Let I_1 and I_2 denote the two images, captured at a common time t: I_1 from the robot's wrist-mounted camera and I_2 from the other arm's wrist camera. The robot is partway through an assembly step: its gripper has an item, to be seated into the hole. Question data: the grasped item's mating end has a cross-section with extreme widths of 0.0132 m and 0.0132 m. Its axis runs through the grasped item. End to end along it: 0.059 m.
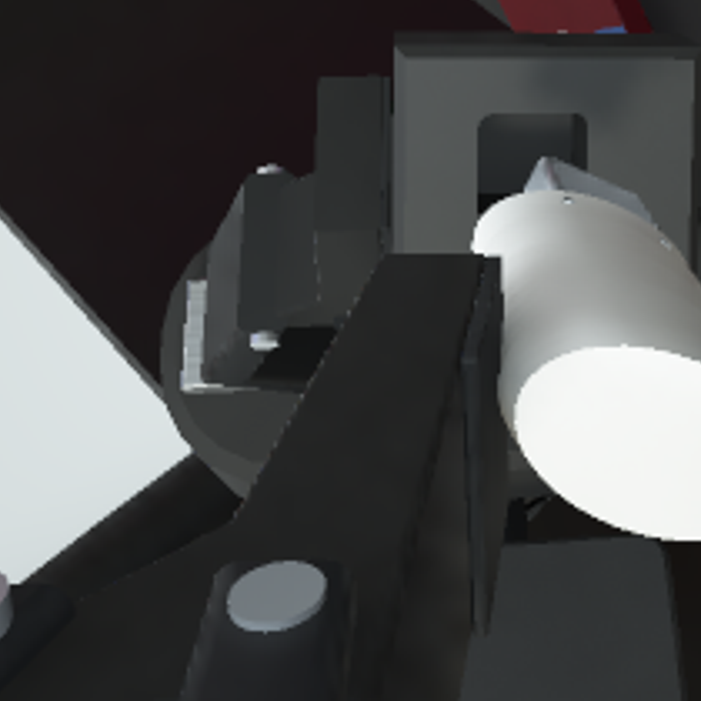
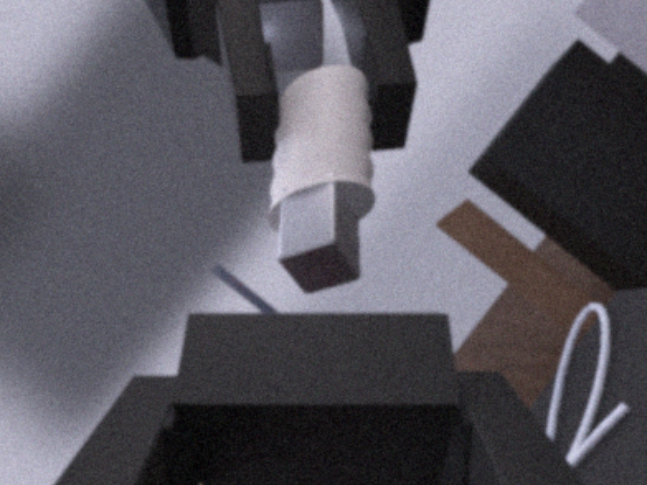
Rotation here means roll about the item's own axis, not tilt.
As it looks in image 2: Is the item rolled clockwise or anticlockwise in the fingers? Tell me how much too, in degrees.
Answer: Anticlockwise, 27°

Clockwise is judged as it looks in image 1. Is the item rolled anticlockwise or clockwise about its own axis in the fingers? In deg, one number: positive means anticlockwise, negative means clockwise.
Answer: -27

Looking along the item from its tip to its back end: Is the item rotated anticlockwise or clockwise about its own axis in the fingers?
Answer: Anticlockwise
